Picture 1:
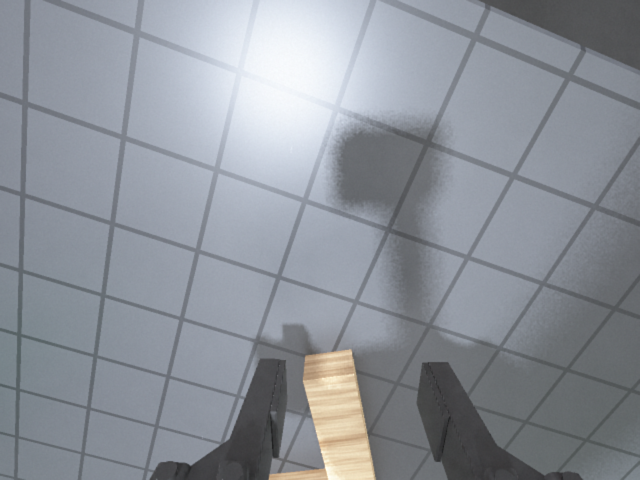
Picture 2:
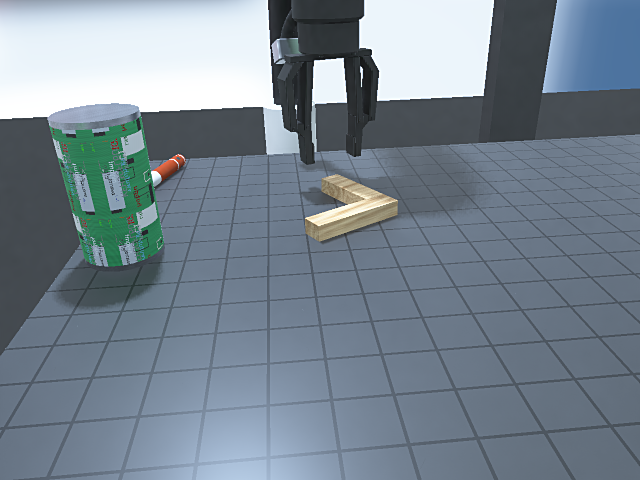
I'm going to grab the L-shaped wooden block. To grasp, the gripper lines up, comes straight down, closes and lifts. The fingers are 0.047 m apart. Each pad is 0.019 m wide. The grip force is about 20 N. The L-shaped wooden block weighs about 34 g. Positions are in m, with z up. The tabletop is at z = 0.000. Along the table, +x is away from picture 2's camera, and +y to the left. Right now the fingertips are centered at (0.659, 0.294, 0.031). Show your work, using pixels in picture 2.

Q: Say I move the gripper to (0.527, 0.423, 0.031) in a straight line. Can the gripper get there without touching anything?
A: Path of the gripper's tip: (330, 158) to (187, 208)
Height above the table: 0.031 m to 0.031 m
After 0.155 m, a finger hits the can at (139, 109).
Answer: No
